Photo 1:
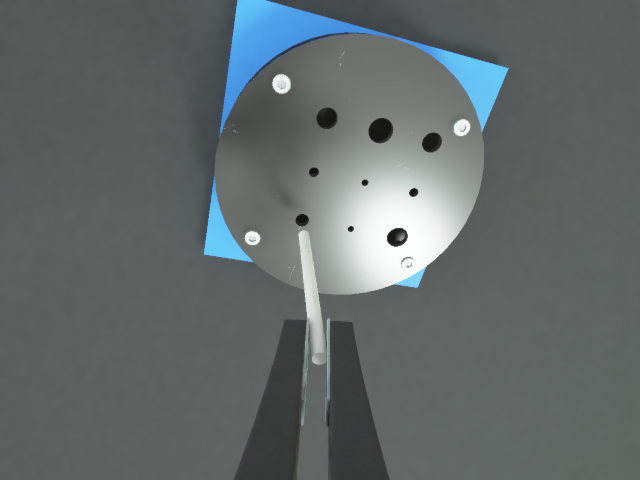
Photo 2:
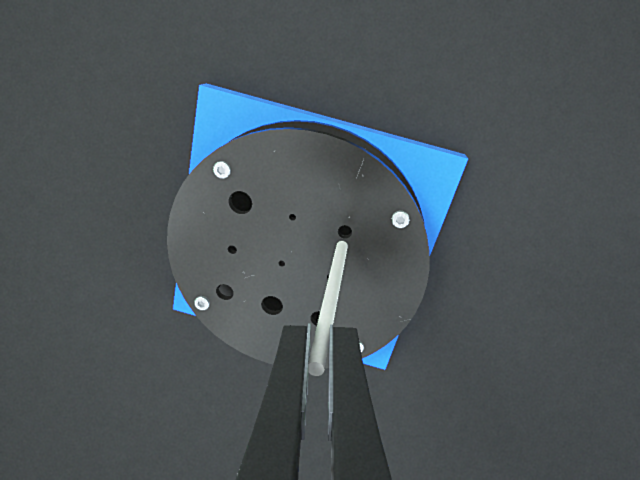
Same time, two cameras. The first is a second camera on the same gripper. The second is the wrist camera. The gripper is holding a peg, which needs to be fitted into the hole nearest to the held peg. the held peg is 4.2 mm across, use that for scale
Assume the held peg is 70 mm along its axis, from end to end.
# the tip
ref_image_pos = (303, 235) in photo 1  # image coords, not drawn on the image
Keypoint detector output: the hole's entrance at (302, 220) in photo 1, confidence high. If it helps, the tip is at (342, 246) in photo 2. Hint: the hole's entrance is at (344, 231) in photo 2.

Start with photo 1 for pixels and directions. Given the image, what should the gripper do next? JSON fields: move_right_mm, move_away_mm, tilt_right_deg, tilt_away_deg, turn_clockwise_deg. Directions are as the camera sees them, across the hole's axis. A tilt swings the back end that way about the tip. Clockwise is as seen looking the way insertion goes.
{"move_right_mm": 0.1, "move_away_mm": 0.0, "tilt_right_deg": 0, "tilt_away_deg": 0, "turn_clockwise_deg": 0}
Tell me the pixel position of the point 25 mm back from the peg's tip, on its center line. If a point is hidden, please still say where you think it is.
(308, 267)
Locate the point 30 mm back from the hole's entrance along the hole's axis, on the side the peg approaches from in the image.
(306, 254)
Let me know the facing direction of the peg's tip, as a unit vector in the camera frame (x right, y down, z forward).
[-0.09, -0.47, 0.88]
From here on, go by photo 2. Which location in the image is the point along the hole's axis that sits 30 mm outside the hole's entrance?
(337, 265)
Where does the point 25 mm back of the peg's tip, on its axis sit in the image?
(335, 277)
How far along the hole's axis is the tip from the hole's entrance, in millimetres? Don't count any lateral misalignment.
14.0 mm
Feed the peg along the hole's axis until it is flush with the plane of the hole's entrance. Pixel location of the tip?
(345, 231)
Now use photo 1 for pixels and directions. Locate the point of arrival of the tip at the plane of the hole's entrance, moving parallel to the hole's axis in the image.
(301, 220)
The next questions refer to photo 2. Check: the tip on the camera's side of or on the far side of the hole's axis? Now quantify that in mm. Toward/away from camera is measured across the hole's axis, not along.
0.1 mm to the camera's side
